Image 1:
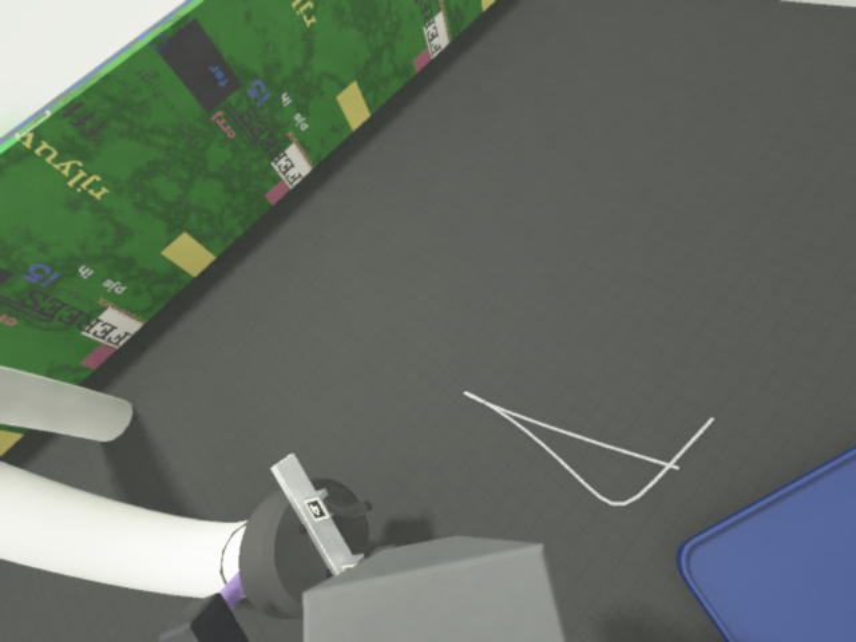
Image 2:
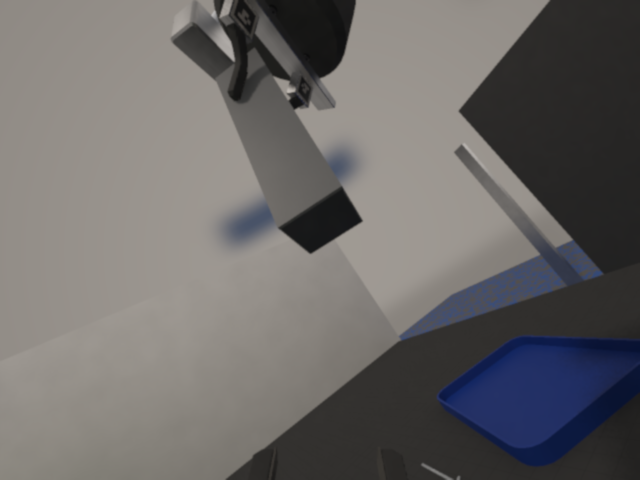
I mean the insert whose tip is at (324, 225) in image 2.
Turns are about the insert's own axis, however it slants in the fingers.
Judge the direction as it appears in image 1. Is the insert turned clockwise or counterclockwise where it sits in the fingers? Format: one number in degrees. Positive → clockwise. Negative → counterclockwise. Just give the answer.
-10

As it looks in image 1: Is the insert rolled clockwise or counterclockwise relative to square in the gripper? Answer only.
counterclockwise
